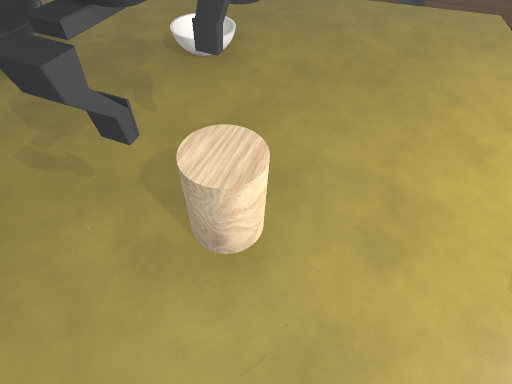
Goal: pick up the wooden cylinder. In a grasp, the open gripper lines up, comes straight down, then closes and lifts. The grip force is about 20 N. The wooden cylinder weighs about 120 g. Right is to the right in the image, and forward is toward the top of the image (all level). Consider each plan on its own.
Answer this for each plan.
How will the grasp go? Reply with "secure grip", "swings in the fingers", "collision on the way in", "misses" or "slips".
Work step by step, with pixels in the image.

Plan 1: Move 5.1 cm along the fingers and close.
Open fingertips: (150, 199) and (212, 120)
Their height above the table: 6.4 cm
Way in: clear.
The fingers overlap it by 1.1 cm from their tips.
They meet a corner or a slope.
That's too steep for friction to hold.
Answer: slips

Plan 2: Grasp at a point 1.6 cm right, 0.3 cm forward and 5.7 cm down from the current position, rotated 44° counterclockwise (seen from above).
Open fingertips: (193, 123) and (230, 202)
Their height above the table: 5.8 cm
Way in: a finger hits the wooden cylinder at (219, 188).
Answer: collision on the way in
